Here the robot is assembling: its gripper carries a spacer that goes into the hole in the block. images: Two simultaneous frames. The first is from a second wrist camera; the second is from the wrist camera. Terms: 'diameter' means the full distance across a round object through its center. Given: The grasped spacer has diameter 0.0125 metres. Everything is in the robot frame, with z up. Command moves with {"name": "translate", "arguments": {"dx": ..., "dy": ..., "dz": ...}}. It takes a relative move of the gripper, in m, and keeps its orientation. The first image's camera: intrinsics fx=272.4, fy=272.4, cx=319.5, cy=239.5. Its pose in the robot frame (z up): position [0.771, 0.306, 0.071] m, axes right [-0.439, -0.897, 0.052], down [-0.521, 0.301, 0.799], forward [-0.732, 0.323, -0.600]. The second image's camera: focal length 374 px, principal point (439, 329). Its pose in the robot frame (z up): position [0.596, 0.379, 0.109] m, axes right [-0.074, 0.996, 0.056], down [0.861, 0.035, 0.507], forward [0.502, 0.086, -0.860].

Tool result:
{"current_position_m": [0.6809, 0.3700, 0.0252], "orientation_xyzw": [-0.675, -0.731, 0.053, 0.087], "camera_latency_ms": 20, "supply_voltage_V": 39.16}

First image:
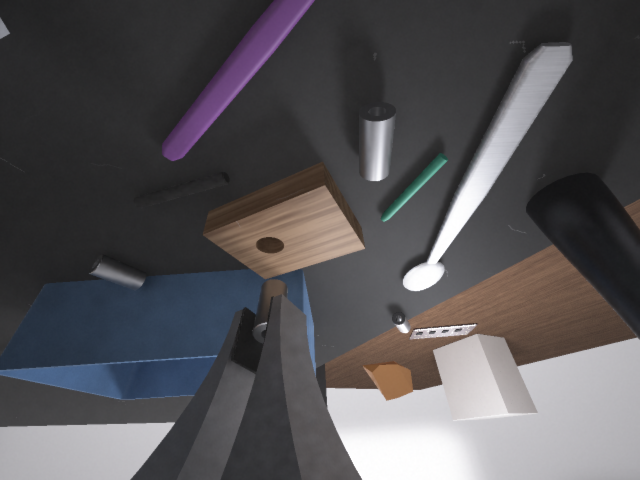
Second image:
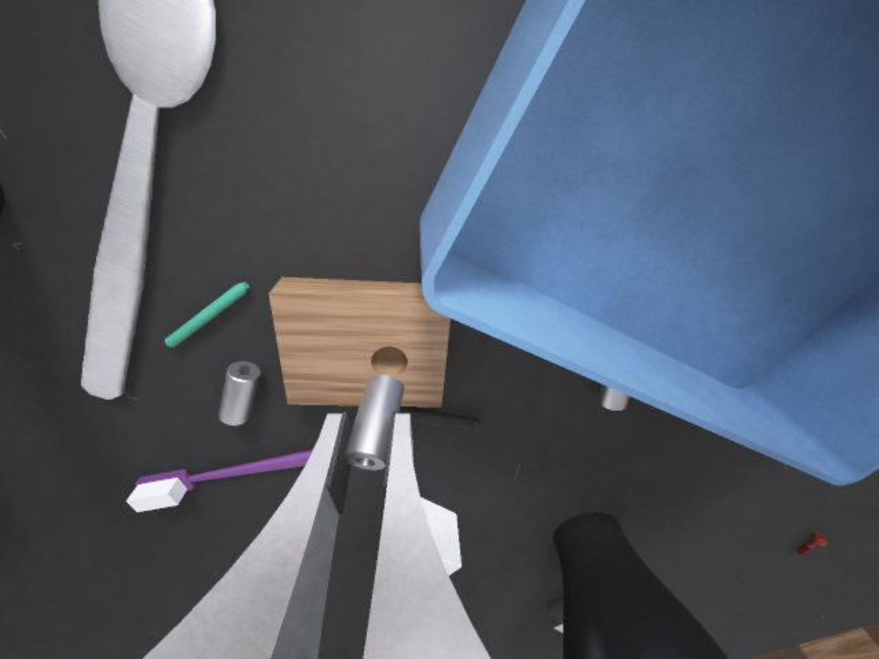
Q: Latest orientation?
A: [-0.675, -0.731, 0.053, 0.087]
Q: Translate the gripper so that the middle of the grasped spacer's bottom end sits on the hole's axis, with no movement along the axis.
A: {"name": "translate", "arguments": {"dx": 0.0060, "dy": -0.0001, "dz": 0.0000}}
